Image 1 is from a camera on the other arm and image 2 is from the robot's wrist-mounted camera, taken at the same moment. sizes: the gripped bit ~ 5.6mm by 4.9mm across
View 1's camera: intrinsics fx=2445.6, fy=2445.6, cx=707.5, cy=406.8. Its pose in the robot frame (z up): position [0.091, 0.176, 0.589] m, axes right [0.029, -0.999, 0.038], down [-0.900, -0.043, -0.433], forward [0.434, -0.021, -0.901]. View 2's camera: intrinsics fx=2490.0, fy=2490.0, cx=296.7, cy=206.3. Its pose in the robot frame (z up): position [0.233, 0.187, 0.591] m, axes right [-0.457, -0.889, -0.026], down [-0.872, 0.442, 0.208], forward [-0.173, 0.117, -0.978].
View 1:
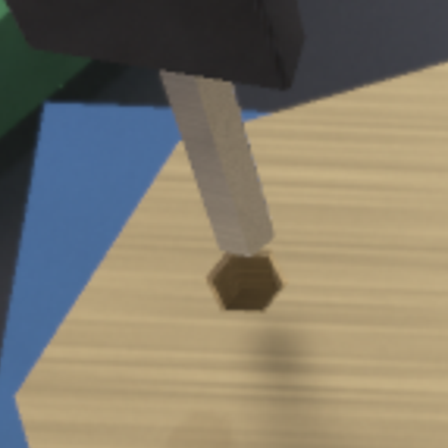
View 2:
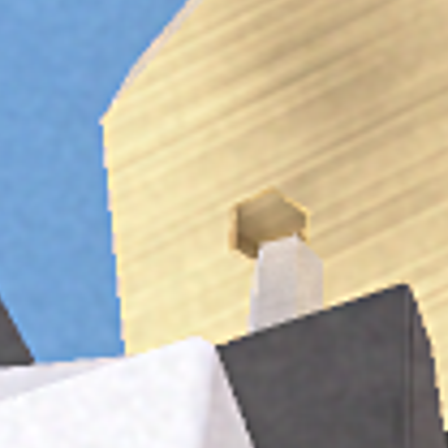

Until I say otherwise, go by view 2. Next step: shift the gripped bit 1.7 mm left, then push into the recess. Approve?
No. Swing the gripped bit's back end 3 deg toward the top of the picture, pivoting on its tip. Roll it 12 deg counterclockwise, as seen from its back end. Then make that move, and push it straight in.
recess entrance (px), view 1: (246,280)
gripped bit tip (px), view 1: (244,231)
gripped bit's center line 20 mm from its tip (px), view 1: (208,116)
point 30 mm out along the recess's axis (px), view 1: (197,100)
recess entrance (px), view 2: (269,232)
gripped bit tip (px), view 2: (287,268)
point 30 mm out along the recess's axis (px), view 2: (254,325)
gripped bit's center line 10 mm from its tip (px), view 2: (285,305)
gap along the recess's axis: 11.0 mm
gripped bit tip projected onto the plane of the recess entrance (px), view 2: (291,236)
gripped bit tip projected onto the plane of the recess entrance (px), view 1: (260,291)
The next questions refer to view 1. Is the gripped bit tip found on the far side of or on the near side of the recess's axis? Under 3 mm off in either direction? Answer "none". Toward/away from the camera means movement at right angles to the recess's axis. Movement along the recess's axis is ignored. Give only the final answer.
none
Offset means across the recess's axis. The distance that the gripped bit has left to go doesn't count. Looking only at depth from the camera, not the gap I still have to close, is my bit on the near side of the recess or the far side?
It's on the near side.
